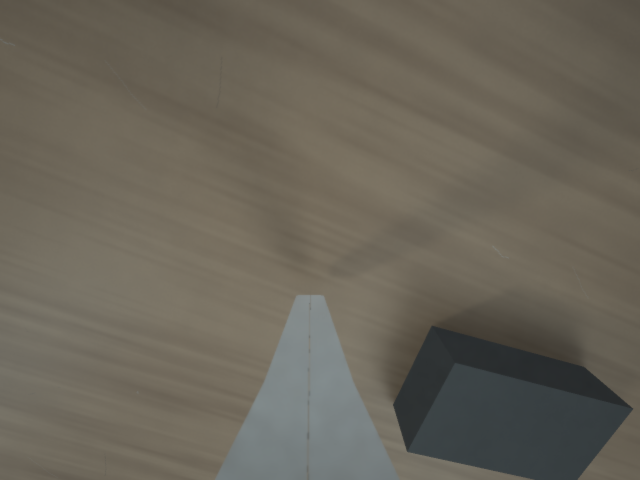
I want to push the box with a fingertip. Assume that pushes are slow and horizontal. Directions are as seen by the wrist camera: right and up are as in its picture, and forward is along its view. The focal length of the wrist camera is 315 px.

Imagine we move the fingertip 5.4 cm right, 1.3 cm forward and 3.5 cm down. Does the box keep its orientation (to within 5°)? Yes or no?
Yes

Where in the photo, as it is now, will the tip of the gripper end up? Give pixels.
(443, 379)

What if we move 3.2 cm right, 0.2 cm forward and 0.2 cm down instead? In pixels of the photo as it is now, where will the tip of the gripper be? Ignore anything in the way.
(397, 303)

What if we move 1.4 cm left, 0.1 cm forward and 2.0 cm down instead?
(271, 353)
